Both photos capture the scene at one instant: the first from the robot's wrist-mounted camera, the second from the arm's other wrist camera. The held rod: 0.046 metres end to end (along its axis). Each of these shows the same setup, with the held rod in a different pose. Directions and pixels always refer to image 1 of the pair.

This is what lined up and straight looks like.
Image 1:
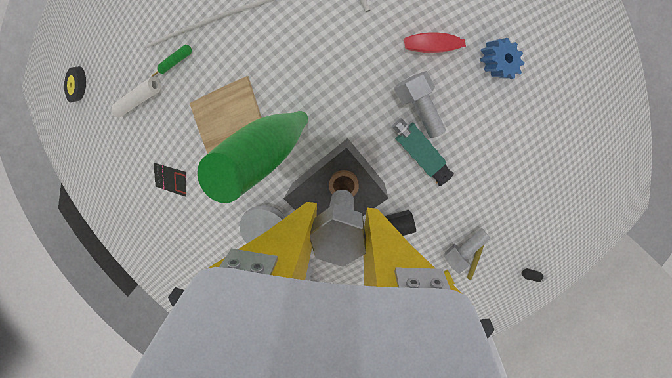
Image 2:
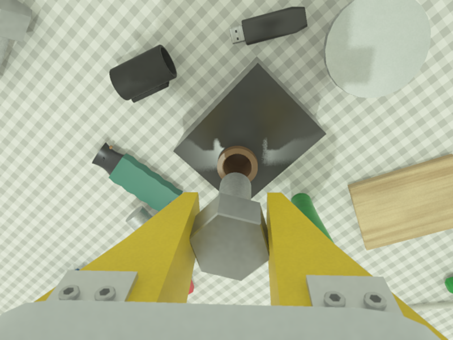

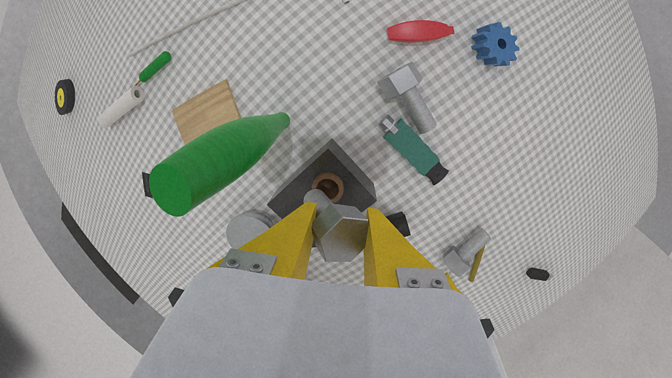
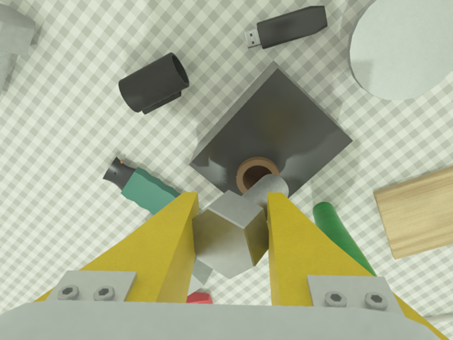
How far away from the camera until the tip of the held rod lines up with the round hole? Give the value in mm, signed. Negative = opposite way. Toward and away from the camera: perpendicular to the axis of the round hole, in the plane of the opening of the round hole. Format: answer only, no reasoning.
-2.9

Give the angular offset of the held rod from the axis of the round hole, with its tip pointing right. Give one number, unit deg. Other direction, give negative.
-27
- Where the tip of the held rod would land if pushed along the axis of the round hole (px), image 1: [317, 191]

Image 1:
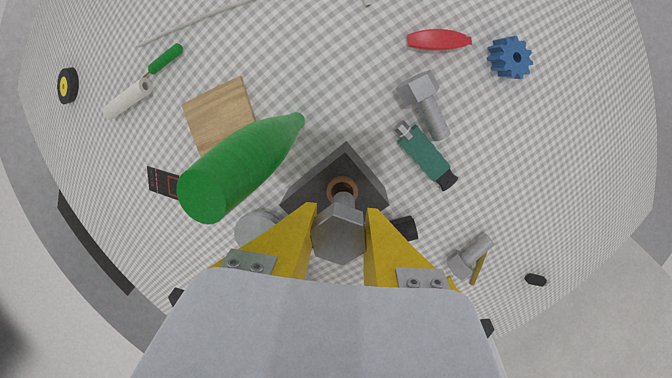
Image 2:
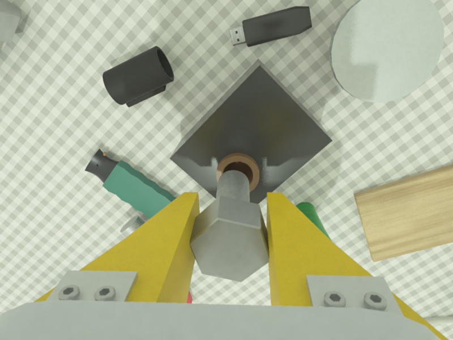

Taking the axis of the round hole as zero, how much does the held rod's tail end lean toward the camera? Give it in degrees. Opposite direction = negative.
4

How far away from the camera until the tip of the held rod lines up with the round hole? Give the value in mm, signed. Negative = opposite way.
-1.0

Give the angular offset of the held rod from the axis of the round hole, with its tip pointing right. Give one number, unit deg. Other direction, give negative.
1
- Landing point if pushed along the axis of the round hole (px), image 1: [344, 194]
